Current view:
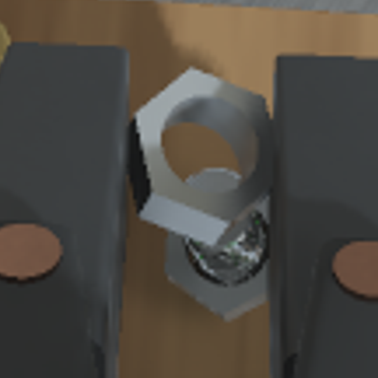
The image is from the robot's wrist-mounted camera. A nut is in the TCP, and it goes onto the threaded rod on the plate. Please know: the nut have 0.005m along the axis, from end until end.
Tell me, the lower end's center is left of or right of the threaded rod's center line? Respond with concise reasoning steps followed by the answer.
Lower end at [192, 169], threaded rod at [215, 208]
Gap along the axis ≈ 6.2 mm
Pushed straight on, it lands at [198, 186]
Its miss has a component of 15.8 px left
Scale that way ≈ 13.57 px/mm
Offset = 15.8 / 13.57 = 1.2 mm
So: left

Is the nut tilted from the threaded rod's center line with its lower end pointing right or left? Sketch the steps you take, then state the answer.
Lower end at [192, 169]
10 mm back along its center line: [227, 116]
If it were straight, that would be at [181, 140]
The difference has a component of 45.6 px right
At about 14.92 px/mm, that's 45.6 / 14.92 = 3.1 mm
Its upper end leans asin(3.1 / 10) = 18° that way, so its lower end points left
So: left

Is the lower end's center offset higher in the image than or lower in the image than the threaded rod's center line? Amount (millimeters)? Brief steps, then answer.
Lower end at [192, 169], threaded rod at [215, 208]
Gap along the axis ≈ 6.2 mm
Pushed straight on, it lands at [198, 186]
Its miss has a component of 22.4 px up in the image
Scale that way ≈ 14.09 px/mm
Offset = 22.4 / 14.09 = 1.6 mm
So: 1.6 mm higher

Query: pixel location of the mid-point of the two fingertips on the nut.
[199, 146]

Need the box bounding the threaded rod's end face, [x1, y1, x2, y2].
[176, 167, 254, 249]

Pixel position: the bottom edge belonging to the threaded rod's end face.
[216, 249]

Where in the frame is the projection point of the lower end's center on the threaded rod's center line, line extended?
[209, 192]
